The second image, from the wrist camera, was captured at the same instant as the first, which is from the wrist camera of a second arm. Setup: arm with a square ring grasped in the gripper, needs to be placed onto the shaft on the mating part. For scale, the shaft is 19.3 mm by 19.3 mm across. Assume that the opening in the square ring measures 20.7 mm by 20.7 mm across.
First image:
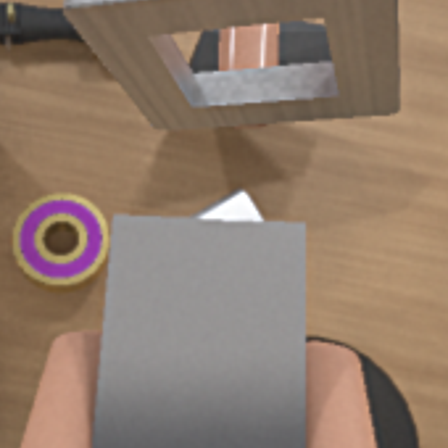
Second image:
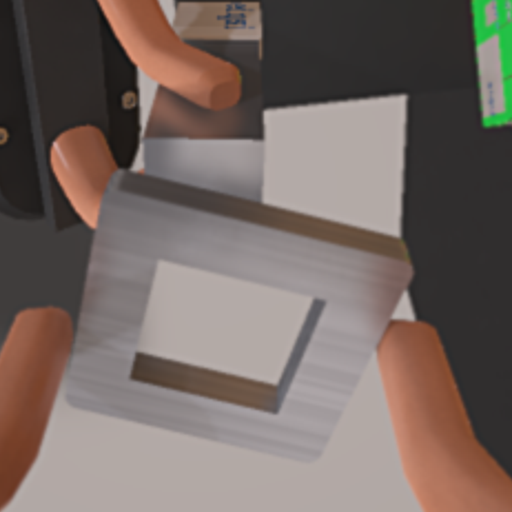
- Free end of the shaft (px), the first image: [209, 245]
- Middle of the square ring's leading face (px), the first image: [249, 68]
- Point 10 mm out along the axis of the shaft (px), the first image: [212, 162]
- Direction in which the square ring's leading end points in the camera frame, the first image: [-0.04, 0.95, -0.32]
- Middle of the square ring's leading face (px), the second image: [224, 314]
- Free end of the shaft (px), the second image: [203, 192]
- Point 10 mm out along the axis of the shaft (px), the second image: [200, 226]
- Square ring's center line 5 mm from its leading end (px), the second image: [222, 340]
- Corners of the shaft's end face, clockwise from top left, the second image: [142, 138], [265, 140], [260, 241], [148, 238]
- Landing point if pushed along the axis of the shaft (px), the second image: [228, 213]
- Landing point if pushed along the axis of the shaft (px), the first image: [244, 257]
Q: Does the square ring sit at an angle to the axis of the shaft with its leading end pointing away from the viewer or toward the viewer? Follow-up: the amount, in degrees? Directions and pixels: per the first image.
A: Away, 2°
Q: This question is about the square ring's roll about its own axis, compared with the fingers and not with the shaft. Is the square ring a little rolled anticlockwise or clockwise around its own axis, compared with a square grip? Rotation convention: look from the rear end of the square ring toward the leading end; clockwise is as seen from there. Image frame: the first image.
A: Clockwise
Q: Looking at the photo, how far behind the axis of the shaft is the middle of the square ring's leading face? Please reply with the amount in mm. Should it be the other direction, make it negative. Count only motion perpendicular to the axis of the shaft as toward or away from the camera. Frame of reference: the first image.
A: 4.1
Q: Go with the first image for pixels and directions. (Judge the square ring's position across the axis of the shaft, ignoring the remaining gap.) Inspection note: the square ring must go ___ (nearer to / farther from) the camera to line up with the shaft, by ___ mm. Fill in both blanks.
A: Nearer to, 4.1 mm
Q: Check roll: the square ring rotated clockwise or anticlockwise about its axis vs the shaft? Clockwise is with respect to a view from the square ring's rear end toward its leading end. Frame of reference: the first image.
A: Clockwise
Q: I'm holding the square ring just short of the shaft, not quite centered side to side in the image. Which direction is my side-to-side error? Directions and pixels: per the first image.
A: Rightward.
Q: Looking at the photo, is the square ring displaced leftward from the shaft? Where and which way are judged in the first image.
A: No
